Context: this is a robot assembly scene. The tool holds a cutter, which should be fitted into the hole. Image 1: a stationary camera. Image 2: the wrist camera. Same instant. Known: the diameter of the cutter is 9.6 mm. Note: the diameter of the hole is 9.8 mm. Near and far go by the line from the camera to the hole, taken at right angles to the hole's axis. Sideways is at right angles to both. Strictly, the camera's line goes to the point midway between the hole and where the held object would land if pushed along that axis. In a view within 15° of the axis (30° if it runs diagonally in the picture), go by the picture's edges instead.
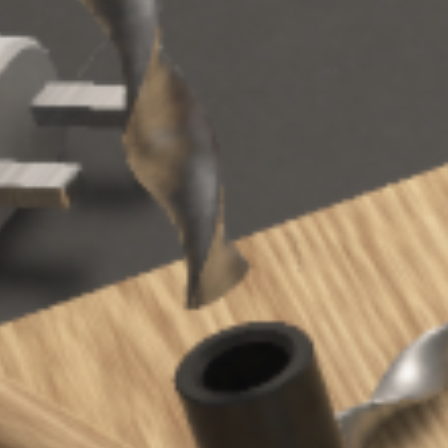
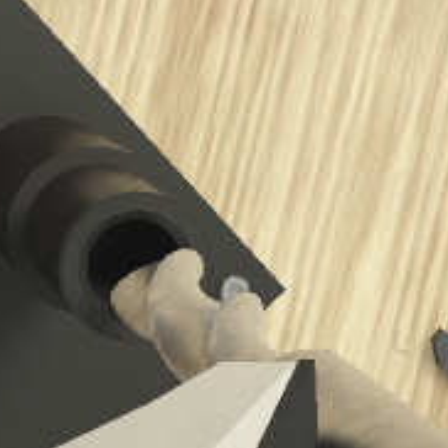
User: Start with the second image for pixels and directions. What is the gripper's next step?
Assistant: It's lined up and straight, so slide it straight in.
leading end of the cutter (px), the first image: (217, 285)
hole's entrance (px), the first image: (242, 360)
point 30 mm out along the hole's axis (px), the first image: (169, 142)
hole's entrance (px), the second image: (136, 267)
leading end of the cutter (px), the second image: (157, 284)
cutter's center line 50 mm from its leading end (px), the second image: (287, 397)
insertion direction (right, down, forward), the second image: [-0.40, -0.14, 0.91]
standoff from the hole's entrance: 11 mm
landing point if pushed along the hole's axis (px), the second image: (137, 266)
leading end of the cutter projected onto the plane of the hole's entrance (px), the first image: (242, 360)
